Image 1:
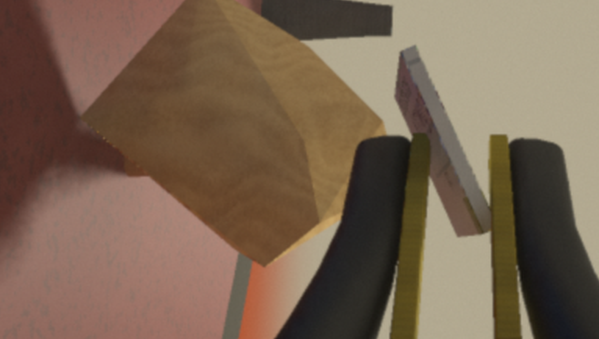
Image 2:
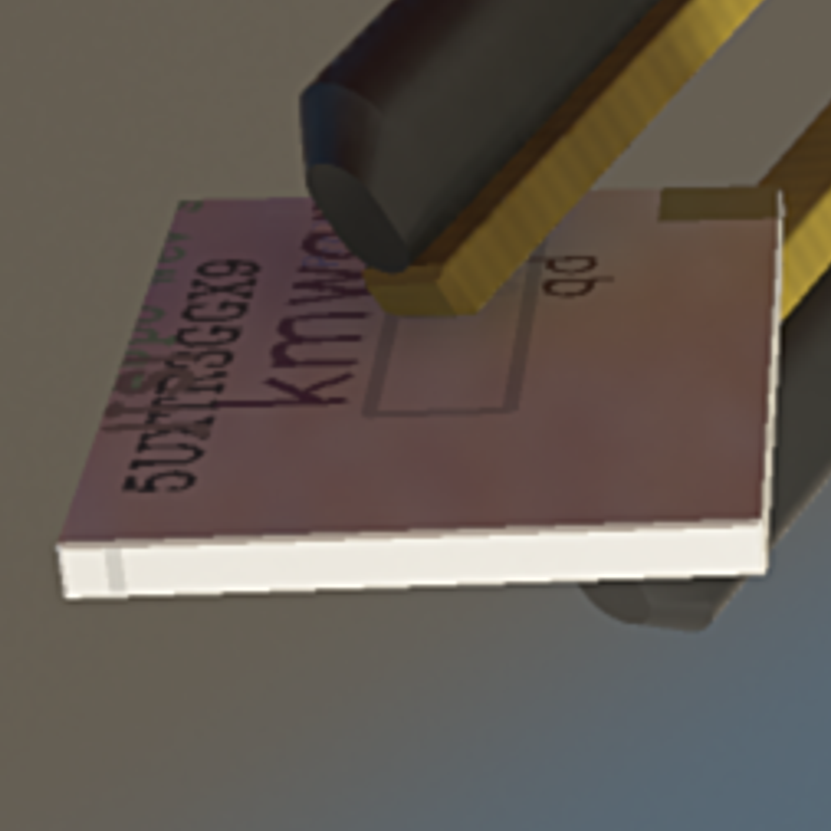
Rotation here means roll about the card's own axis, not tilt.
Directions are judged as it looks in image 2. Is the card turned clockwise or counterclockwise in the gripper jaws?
Clockwise

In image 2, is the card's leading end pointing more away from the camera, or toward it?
Toward

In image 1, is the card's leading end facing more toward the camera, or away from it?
Away

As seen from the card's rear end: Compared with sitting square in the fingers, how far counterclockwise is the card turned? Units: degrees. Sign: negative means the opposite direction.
26
